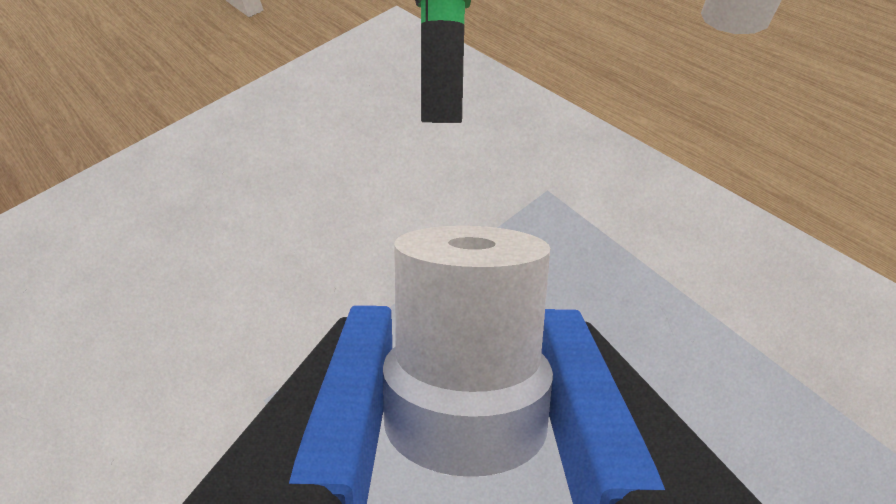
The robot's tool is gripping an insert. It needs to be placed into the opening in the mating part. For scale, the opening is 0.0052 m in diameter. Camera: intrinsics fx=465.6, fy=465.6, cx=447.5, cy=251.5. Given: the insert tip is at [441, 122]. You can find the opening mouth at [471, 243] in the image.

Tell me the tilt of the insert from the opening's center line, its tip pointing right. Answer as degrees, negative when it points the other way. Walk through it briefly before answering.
Tip at [441, 122]
10 mm back along its center line: [442, 25]
If it were straight, that would be at [443, 25]
The difference has a component of 0.5 px left
At about 9.38 px/mm, that's 0.5 / 9.38 = 0.1 mm
Its back end leans asin(0.1 / 10) = 1° that way, so its tip points right
Answer: 1

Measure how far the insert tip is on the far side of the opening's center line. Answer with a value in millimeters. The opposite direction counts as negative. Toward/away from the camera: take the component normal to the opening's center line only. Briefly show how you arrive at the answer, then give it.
Tip at [441, 122], opening at [471, 243]
Gap along the axis ≈ 12.6 mm
Pushed straight in, it lands at [439, 232]
Its miss has a component of 10.2 px to the far side
Scale that way ≈ 2.16 px/mm
Offset = 10.2 / 2.16 = 4.7 mm
Answer: 4.7

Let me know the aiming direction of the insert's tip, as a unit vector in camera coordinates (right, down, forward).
[-0.02, 0.96, 0.27]
